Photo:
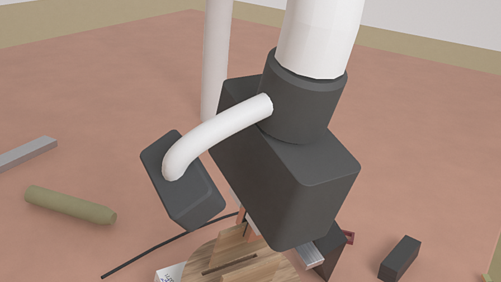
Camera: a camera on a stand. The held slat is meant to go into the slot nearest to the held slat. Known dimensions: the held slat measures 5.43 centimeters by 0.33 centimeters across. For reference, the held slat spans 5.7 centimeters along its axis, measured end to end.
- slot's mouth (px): (230, 264)
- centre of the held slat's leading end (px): (238, 256)
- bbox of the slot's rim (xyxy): [200, 253, 257, 275]
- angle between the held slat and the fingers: 7 degrees
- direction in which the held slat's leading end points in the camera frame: [-0.18, 0.65, 0.73]
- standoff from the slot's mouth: 17.1 mm
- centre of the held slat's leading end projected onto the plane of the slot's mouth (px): (234, 267)
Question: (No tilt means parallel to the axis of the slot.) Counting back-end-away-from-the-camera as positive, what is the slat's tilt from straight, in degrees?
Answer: -7 degrees
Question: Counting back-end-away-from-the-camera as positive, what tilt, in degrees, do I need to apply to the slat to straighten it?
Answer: 7 degrees
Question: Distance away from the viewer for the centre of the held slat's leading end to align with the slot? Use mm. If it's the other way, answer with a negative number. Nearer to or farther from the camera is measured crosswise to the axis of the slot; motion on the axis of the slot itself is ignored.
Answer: +1.8
